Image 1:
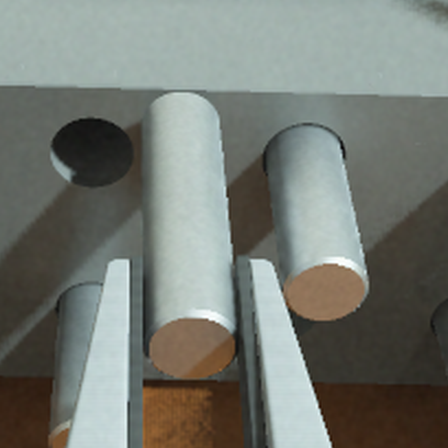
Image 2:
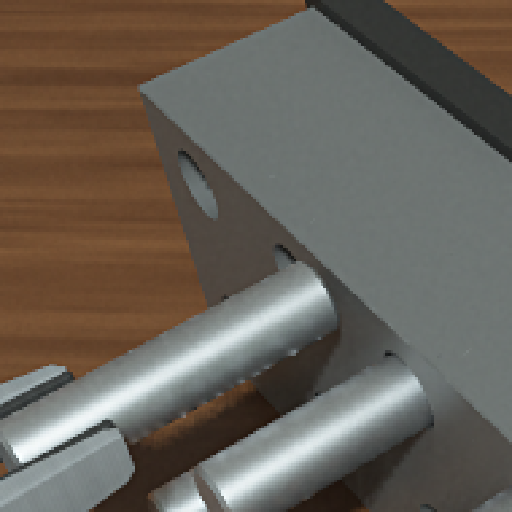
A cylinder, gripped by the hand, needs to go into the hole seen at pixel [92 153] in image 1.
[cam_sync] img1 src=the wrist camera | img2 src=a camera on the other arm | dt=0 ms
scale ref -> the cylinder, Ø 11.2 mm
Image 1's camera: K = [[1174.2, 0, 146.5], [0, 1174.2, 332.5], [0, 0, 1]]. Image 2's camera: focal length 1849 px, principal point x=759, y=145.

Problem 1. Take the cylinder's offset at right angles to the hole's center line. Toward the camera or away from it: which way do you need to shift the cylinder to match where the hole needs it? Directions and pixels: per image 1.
Away

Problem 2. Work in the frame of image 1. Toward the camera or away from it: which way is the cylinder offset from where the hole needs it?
Toward

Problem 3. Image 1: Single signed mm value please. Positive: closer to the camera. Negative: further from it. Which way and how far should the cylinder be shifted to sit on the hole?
-6.6

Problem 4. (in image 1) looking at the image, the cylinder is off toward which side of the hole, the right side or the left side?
the right side

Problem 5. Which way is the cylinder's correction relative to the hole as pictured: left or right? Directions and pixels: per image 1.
Left
